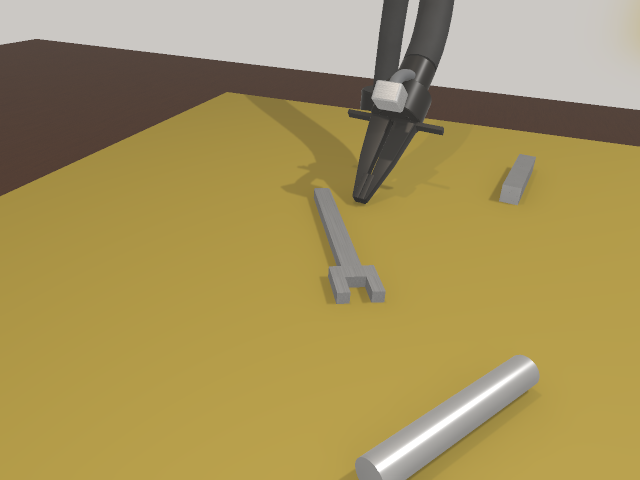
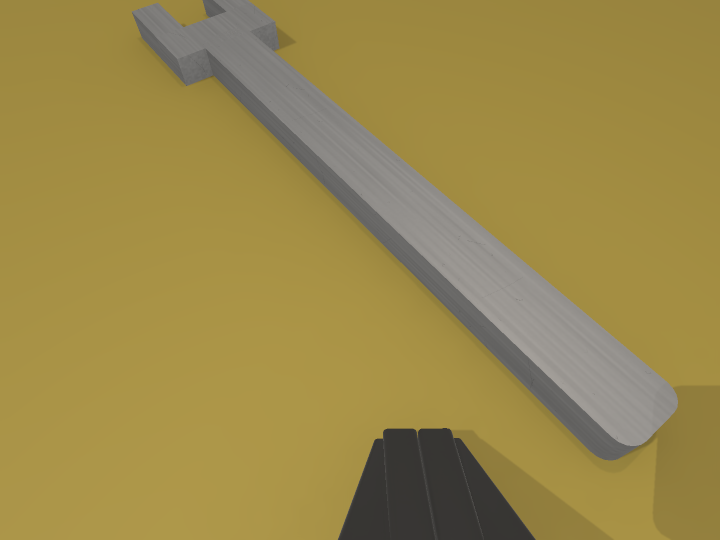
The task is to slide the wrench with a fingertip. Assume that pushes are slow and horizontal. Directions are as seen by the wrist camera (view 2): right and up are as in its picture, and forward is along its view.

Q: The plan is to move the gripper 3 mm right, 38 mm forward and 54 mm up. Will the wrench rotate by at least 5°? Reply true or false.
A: true

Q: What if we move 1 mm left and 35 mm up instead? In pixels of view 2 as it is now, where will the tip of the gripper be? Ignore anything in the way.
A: (413, 287)

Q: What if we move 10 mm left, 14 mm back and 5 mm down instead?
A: (369, 513)
